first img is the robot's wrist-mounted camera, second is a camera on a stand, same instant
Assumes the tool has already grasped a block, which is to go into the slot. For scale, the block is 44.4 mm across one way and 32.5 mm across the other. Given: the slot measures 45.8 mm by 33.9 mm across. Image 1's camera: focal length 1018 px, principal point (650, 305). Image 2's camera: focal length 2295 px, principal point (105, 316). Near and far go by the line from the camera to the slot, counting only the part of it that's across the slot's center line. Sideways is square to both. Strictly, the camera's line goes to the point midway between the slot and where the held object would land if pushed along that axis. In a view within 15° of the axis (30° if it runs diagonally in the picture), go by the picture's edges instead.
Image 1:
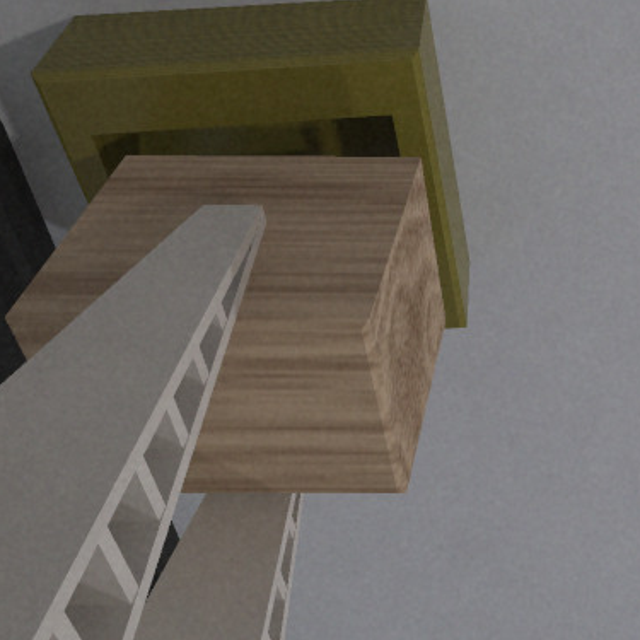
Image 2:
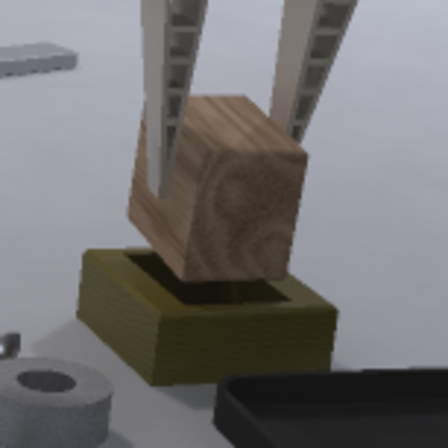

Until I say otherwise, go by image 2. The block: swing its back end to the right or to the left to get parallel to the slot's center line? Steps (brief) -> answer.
Leading end at (204, 249)
30 mm back along its center line: (220, 154)
If it were straight, that would be at (216, 150)
The difference has a component of 4.3 px to the right
At about 3.5 px/mm, that's 4.3 / 3.5 = 1.2 mm
Its back end leans asin(1.2 / 30) = 2° that way, so its leading end points to the left
So: Left
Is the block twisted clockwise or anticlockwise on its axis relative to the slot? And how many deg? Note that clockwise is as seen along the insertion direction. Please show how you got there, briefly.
Across its leading end, its midline runs from (155, 250) to (252, 248)
Matched to the slot, that would run from (156, 251) to (251, 248)
So it's rolled about 2° clockwise
So: Clockwise, 2°
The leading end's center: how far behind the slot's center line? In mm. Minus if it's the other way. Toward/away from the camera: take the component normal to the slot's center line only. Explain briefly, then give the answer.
Image 2: leading end at (204, 249), slot at (206, 277)
Image 1: leading end at (297, 240), slot at (270, 214)
Let g be the gap along the axis, d the offset away from image 2's camera, and s the offset to the right in image 2
s ≈ -1.5 mm
In image 2 it looks 7.8 mm out along the axis: 0.95 g + 0.31 d = 7.8
In image 1 it looks 5.0 mm across the axis (right is positive): 1.0 d = 5.0
Solving: g = 6.6 mm, d = 5.0 mm
So: 5.0
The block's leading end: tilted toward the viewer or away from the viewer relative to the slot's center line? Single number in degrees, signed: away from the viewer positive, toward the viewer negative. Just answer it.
5
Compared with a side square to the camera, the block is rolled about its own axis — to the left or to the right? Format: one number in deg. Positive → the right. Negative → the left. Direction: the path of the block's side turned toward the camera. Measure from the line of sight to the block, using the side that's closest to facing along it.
26
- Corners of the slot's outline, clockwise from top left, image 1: (90, 135), (392, 114), (425, 283), (161, 304)
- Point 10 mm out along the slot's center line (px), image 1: (259, 250)
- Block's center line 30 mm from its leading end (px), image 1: (241, 366)
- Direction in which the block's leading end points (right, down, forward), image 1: [-0.01, -0.64, 0.77]
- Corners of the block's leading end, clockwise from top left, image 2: (130, 221), (224, 219), (281, 279), (182, 282)
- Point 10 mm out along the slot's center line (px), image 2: (210, 244)
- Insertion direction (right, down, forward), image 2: [-0.10, 0.94, 0.33]
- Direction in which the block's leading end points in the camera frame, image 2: [-0.14, 0.90, 0.42]
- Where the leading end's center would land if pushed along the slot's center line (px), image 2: (201, 271)
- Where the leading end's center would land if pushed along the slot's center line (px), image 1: (303, 217)
